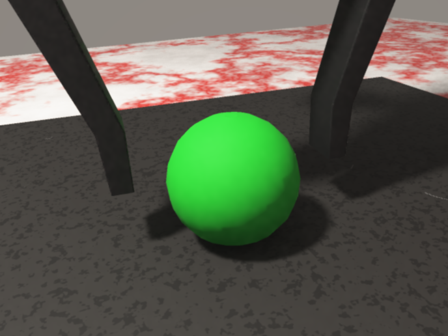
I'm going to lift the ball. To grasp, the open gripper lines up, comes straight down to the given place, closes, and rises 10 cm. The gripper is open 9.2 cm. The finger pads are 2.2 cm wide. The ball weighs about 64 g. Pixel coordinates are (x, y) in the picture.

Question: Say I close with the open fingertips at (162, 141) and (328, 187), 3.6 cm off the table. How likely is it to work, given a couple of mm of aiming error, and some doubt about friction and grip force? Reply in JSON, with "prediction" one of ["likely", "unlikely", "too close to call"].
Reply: {"prediction": "likely"}
